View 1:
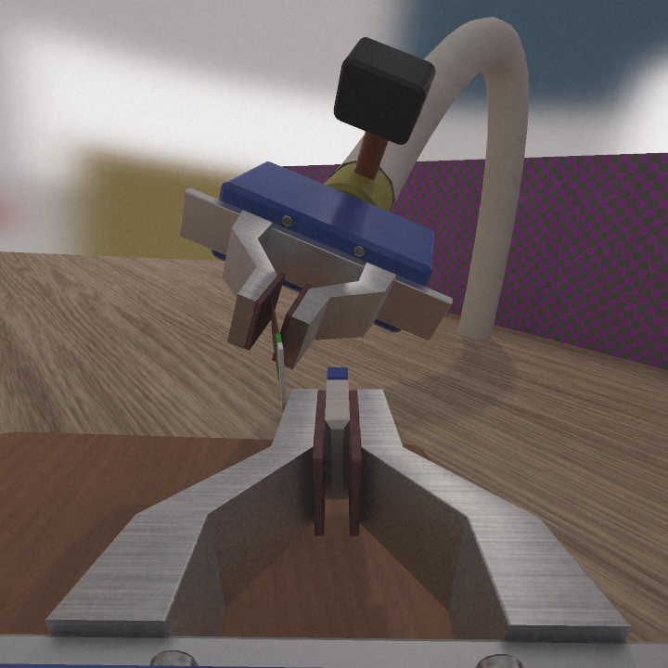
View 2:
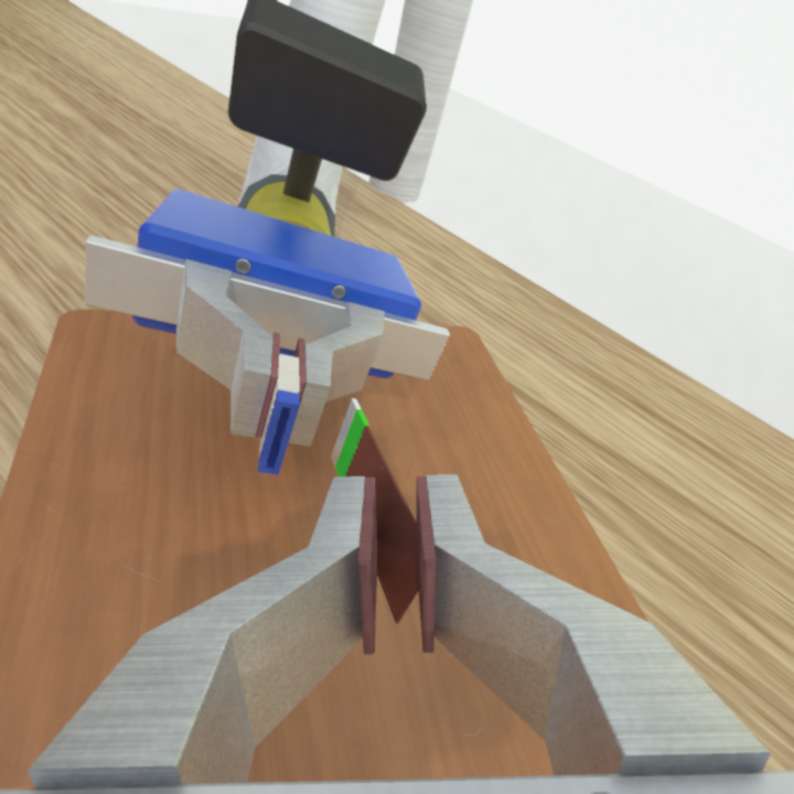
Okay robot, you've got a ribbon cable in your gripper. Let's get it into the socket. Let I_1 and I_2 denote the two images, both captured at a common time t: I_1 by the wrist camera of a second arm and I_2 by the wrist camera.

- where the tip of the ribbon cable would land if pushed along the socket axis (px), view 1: (282, 381)
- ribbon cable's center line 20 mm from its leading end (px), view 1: (277, 348)
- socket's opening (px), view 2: (277, 440)
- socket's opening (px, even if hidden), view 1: (337, 403)
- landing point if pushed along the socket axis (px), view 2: (342, 427)
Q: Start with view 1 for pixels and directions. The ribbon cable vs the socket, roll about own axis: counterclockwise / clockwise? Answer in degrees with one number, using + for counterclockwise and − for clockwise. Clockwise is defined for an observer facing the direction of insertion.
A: 0
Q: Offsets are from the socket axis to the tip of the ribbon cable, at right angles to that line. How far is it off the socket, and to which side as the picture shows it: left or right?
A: 16 mm to the left
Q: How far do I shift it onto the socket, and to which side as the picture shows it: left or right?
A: 16 mm to the right
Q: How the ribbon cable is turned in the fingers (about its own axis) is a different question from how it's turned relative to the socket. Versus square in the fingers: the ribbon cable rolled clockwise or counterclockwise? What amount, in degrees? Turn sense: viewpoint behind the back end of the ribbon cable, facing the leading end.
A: clockwise, 22°
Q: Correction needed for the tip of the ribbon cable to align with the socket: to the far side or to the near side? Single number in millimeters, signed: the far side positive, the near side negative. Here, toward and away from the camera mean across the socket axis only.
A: 5
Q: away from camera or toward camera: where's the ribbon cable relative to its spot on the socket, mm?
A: toward camera, 5 mm
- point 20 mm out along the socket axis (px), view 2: (275, 498)
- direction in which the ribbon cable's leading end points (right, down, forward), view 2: [-0.36, -0.60, 0.71]
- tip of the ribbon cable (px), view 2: (343, 428)
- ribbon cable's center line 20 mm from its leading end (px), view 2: (368, 486)
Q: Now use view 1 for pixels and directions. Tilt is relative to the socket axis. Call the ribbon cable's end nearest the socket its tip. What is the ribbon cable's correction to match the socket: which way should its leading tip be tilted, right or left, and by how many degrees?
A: Left, 12 degrees
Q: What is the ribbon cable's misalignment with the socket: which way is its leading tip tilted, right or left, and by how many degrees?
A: Right, 12 degrees
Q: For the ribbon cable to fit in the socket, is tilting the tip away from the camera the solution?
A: Yes
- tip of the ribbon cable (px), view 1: (282, 380)
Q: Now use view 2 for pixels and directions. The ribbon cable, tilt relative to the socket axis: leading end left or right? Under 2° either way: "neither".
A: left
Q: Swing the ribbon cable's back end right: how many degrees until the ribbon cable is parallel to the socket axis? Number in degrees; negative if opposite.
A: -12
